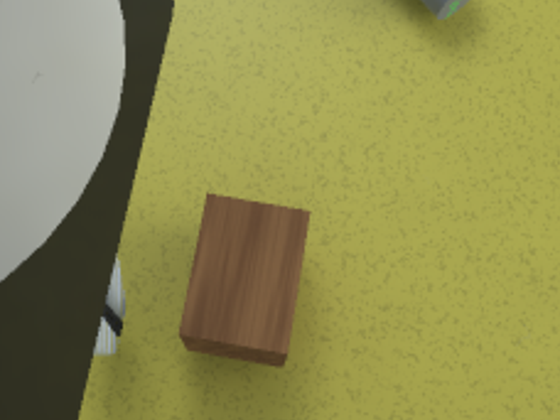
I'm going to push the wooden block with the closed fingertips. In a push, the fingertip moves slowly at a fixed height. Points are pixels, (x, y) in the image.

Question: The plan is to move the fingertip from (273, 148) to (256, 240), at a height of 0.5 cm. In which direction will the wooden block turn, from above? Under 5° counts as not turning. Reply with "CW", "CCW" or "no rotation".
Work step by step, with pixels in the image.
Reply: In the image, it goes mostly down.
The center of mass is at (246, 283). Projected to the push's height, it's at (246, 290).
The push's line passes through the center of mass.
Pushing down, through the center of mass, slides it with almost no turn.
Answer: no rotation
